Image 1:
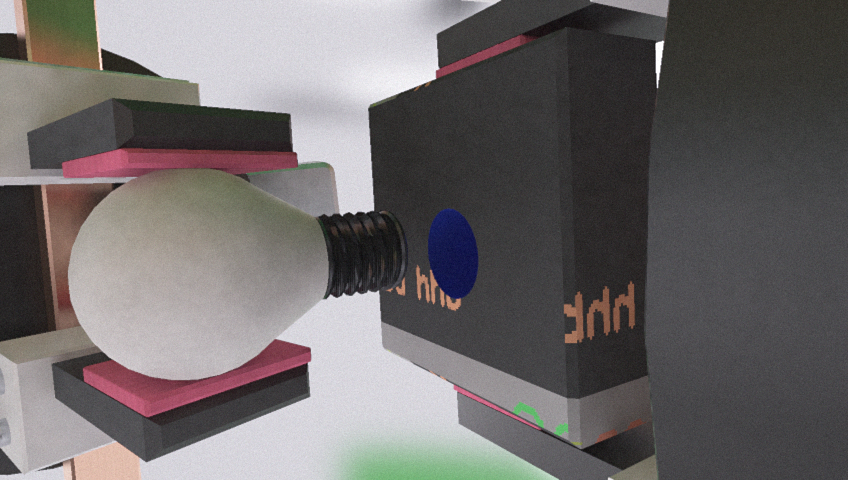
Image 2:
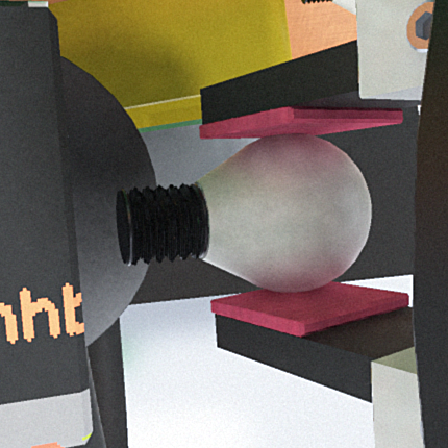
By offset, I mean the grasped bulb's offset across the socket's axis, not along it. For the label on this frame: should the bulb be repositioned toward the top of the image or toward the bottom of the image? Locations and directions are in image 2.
Bottom

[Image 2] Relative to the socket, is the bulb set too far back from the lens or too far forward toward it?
Too far forward toward the lens, 4.9 mm.

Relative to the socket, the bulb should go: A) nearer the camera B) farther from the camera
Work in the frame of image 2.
B

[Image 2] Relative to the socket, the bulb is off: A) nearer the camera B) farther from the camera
A
